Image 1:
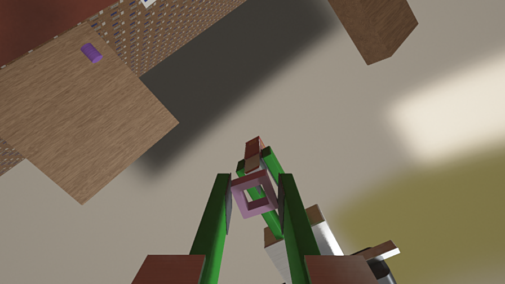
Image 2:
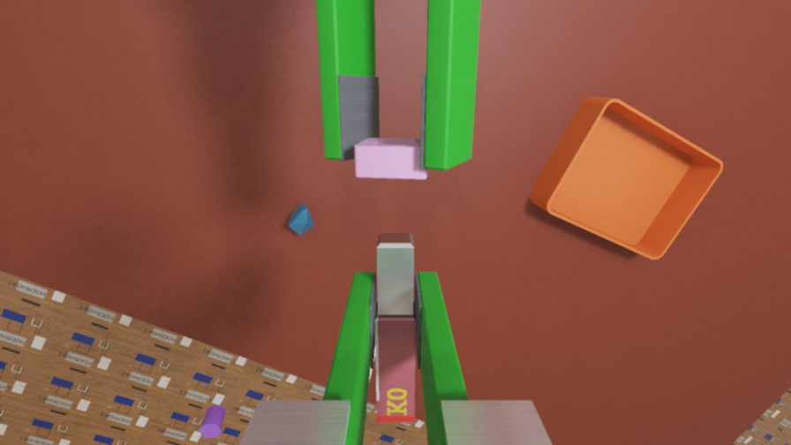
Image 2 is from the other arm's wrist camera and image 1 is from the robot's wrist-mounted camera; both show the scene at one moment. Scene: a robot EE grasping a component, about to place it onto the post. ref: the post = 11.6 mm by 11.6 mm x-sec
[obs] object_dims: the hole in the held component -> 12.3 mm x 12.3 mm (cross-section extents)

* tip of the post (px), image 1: (256, 176)
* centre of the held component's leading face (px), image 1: (254, 189)
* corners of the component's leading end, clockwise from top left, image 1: (231, 180), (265, 168), (277, 199), (244, 210)
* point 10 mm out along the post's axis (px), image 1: (256, 183)
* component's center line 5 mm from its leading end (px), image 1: (254, 194)
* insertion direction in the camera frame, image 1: [0.01, -0.28, 0.96]
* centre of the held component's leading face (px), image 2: (395, 171)
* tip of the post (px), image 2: (395, 237)
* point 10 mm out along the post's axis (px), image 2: (395, 208)
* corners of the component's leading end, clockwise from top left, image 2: (354, 177), (369, 165), (430, 166), (426, 179)
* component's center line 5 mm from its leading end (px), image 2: (395, 155)
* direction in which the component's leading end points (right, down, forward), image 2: [0.00, 0.95, 0.32]
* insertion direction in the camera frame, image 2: [0.00, 0.95, 0.32]
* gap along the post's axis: 21.1 mm
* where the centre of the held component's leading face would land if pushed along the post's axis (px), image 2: (395, 236)
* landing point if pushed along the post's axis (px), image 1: (254, 174)

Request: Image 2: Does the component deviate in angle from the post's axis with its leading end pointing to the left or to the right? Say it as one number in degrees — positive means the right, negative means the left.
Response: 0

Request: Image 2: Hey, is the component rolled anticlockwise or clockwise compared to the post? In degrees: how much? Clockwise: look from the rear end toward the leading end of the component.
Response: clockwise, 8°

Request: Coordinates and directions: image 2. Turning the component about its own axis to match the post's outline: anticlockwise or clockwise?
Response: anticlockwise

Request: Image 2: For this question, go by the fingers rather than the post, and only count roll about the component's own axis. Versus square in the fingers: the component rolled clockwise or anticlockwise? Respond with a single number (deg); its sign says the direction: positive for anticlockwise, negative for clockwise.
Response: 20

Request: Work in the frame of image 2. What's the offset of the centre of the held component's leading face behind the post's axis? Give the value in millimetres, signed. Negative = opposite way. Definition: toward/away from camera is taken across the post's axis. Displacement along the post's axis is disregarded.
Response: 1.8

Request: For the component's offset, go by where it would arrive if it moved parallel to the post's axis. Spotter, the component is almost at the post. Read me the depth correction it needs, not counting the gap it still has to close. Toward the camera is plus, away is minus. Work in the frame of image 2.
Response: +1.8 mm
